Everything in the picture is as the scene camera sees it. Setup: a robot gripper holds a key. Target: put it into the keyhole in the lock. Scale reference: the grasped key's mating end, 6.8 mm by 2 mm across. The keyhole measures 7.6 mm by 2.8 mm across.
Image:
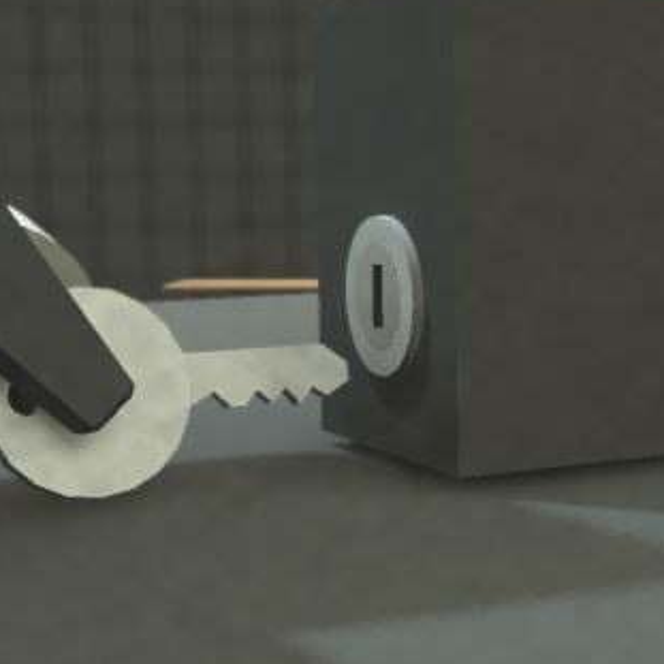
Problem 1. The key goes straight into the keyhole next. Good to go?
Not yet. Swing the key's rear end 3° further from the camera, pivoting on its tip. Turn it 12° clockwise, as seen from its rear end. Move the key 8.5 mm toward the top of the picture and 1.2 mm nearer to the camera. Then push it straight in.
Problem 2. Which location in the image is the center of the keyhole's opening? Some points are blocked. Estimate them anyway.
(377, 296)
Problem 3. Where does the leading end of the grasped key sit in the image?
(344, 371)
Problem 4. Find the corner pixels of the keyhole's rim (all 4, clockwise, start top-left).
(372, 263), (382, 264), (383, 329), (373, 327)
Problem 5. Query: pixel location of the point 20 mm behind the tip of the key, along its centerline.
(182, 385)
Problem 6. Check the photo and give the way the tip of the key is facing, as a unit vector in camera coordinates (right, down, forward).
[0.84, -0.07, 0.54]
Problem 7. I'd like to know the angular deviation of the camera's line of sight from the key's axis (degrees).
63
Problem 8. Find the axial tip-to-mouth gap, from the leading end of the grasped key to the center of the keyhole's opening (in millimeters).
4.4
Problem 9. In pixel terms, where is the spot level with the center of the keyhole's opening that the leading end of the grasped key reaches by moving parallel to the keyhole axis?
(378, 369)
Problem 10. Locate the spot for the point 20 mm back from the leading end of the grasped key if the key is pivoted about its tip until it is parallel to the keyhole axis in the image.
(178, 384)
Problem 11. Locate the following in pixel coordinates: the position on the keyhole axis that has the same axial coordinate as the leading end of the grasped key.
(343, 298)
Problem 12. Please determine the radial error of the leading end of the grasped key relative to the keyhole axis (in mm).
8.6
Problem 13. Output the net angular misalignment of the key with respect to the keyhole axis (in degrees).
3
